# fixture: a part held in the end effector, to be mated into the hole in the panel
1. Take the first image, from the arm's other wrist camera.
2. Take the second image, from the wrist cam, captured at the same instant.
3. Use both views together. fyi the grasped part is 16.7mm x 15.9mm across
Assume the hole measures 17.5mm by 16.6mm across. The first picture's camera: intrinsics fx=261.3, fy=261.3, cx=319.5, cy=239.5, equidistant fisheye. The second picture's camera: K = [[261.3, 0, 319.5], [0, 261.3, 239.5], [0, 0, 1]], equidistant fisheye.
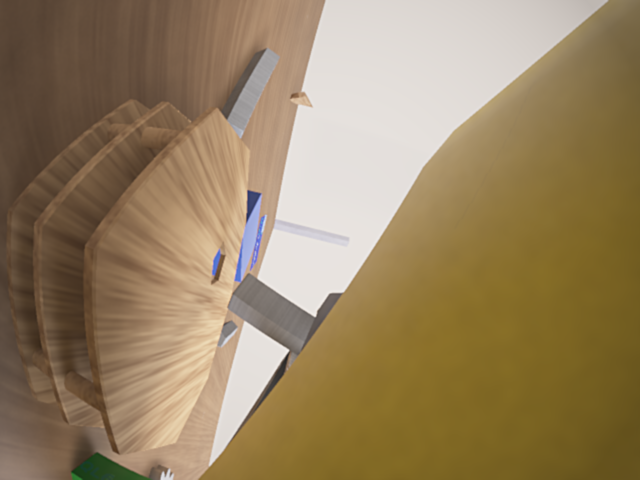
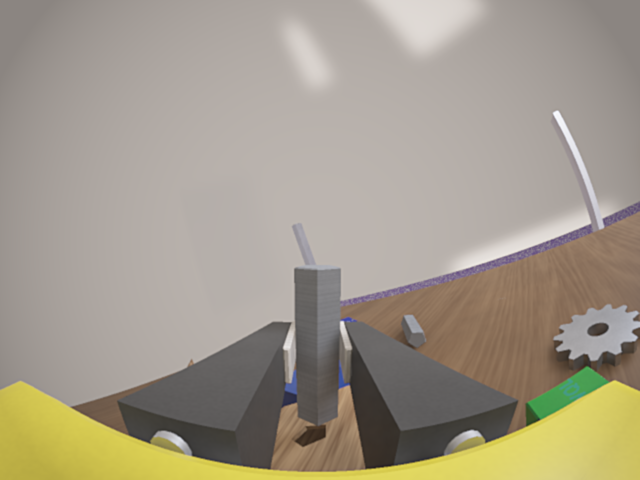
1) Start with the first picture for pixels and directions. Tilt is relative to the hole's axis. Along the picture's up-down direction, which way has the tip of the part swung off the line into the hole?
Upward
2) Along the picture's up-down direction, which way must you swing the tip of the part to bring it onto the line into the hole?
Downward
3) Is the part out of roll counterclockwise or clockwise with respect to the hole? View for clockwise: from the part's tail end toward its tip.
Counterclockwise
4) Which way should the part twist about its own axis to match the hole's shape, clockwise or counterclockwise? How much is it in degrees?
18 deg clockwise
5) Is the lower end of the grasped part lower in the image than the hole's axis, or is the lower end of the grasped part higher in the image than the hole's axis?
Lower
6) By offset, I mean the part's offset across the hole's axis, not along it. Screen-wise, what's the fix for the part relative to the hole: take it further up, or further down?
Take it further up on the screen.
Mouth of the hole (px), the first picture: (218, 264)
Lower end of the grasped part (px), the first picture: (239, 289)
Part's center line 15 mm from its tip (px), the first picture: (271, 311)
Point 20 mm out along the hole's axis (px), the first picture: (268, 277)
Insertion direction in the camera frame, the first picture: [-0.97, -0.24, -0.10]
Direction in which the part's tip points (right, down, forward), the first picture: [-0.83, -0.56, 0.00]
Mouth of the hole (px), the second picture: (310, 434)
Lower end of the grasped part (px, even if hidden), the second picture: (317, 414)
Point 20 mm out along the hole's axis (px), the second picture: (293, 400)
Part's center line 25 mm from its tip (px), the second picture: (317, 365)
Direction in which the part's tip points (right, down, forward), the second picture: [0.00, 1.00, -0.02]
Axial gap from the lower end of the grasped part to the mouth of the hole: 9.9 mm
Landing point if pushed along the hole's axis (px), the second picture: (325, 431)
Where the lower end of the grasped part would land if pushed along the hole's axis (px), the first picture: (214, 282)
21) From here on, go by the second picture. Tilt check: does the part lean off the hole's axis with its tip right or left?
Left
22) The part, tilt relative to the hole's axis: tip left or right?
Left
